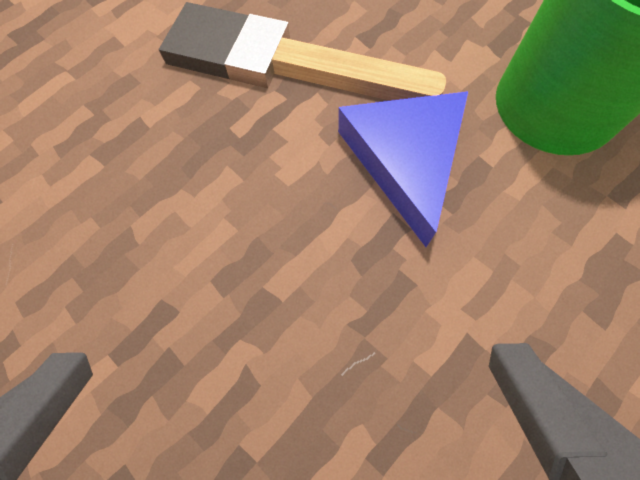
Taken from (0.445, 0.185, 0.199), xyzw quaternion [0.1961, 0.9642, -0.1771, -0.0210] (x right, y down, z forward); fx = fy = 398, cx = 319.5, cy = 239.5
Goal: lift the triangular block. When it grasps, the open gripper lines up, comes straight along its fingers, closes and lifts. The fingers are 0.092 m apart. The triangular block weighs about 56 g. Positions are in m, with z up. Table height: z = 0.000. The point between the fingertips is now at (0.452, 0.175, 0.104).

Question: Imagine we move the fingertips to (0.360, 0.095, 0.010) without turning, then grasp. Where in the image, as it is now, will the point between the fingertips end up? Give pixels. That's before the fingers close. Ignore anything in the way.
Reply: (409, 162)

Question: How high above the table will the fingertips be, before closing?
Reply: 0.010 m

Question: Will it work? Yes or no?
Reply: Yes

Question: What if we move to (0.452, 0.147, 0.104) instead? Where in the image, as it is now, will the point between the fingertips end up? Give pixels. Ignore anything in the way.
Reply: (248, 254)

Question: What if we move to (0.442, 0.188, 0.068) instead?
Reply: (345, 394)
